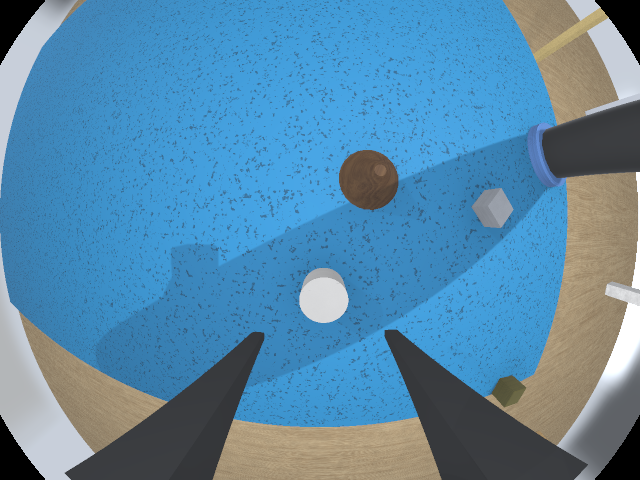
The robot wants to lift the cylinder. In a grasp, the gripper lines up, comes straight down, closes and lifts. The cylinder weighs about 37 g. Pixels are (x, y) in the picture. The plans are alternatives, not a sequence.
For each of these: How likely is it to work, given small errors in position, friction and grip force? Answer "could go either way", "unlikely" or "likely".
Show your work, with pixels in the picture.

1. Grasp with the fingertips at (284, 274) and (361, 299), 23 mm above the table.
Way in: clear.
The fingers overlap it by 11 mm from their tips.
Width at the pads: 36 mm
Once gripped, the pads press on it about 15° from head-on.
Weight: about 37 g
Center of mass: (323, 293), 7 mm horizontally from the middle of where it's gripped
The pads can hold that.
Answer: likely

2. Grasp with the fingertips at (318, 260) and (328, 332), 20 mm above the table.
Way in: clear.
The fingers overlap it by 15 mm from their tips.
Width at the pads: 38 mm
Once gripped, the pads press on it head-on.
Weight: about 37 g
Center of mass: (323, 293), 1 mm horizontally from the middle of where it's gripped
The pads can hold that.
Answer: likely

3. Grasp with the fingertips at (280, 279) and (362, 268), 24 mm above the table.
Way in: clear.
The fingers overlap it by 11 mm from their tips.
They only catch its edge, so the first finger pushes it aside.
Answer: unlikely

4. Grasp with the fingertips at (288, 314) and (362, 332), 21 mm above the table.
Way in: clear.
Between the pads: nothing. They close 4 mm to the side of it.
Answer: unlikely

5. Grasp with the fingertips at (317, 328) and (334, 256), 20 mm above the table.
Way in: clear.
The fingers overlap it by 15 mm from their tips.
Width at the pads: 38 mm
Once gripped, the pads press on it head-on.
Weight: about 37 g
Center of mass: (323, 293), 2 mm horizontally from the middle of where it's gripped
The pads can hold that.
Answer: likely

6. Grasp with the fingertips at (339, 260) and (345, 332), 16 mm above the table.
Way in: clear.
The fingers overlap it by 19 mm from their tips.
They meet a corner or a slope.
That's too steep for friction to hold.
Answer: unlikely

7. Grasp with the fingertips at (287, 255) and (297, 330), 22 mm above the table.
Way in: clear.
Between the pads: nothing. They close 5 mm to the side of it.
Answer: unlikely
